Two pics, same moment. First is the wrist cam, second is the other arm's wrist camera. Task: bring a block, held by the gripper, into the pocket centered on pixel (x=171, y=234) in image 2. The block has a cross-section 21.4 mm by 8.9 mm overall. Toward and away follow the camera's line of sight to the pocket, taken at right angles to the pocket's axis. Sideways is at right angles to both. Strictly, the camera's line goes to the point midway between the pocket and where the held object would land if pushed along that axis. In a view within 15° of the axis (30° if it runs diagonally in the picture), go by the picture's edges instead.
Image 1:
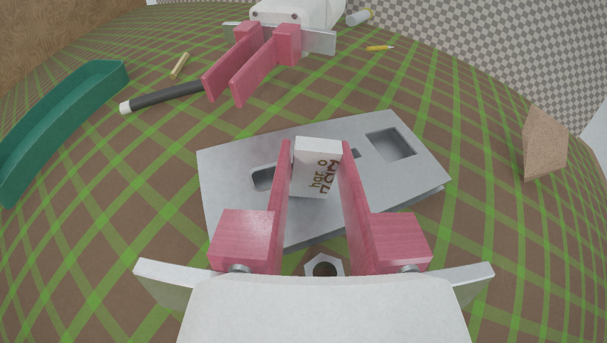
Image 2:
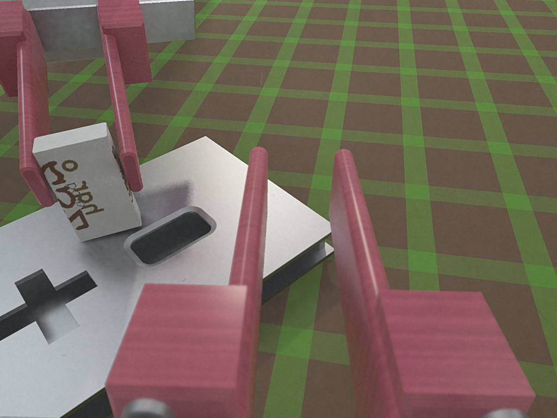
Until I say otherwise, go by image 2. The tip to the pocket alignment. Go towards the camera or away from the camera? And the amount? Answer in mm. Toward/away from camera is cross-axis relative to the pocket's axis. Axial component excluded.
towards, 12.8 mm
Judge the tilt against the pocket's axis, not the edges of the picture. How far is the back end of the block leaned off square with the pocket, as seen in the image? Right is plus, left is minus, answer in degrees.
-3°
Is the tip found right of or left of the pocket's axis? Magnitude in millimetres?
left, 18.7 mm
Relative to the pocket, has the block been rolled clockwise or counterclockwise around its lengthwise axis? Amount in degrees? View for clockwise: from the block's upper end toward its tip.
clockwise, 23 degrees
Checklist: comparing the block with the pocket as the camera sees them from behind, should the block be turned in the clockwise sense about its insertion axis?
No
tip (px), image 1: x=307, y=190
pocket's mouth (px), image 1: x=274, y=174
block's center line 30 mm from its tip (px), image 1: x=316, y=155
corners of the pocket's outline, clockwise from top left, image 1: x=250, y=171, x=292, y=160, x=300, y=178, x=256, y=190
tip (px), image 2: x=110, y=225
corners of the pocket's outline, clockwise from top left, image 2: x=125, y=242, x=192, y=206, x=215, y=227, x=146, y=266
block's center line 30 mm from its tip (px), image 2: x=79, y=157
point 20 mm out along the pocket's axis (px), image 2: x=160, y=190
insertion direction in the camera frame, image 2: [0.02, 0.75, 0.66]
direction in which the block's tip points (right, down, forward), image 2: [0.07, 0.74, 0.67]
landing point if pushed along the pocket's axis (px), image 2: x=111, y=227
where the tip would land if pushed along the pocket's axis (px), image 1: x=307, y=191
